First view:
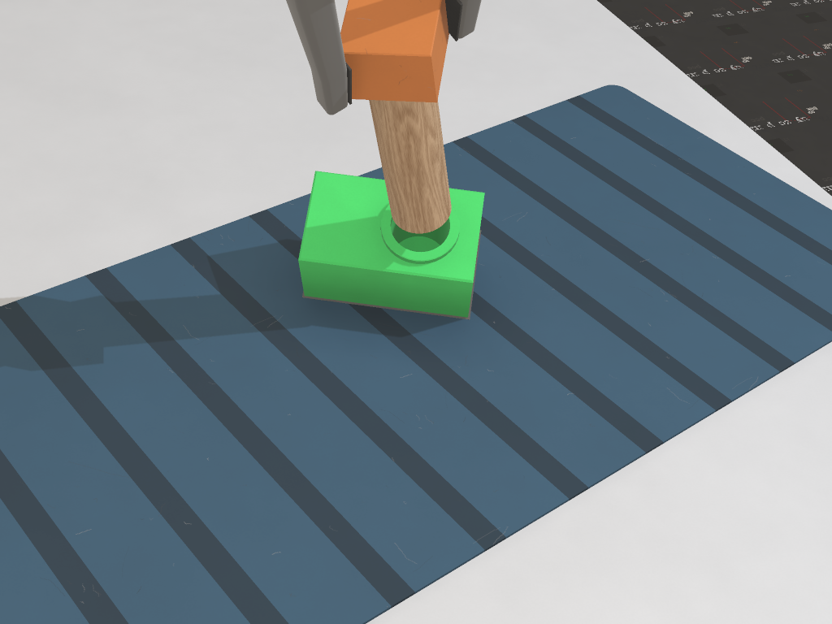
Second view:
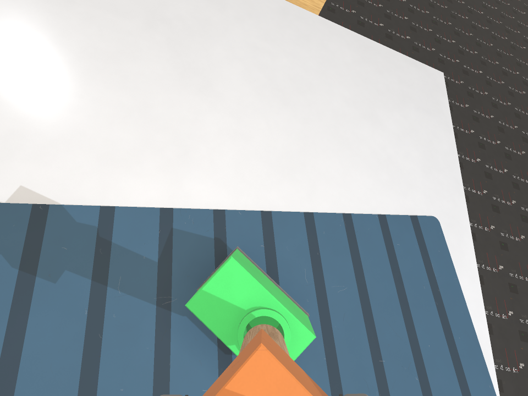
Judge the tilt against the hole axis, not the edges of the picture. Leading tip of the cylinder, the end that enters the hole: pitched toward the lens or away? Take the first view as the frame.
Toward the lens
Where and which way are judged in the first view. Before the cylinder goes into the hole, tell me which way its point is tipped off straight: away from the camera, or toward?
Toward
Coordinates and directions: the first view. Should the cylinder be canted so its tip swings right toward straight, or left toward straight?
Left
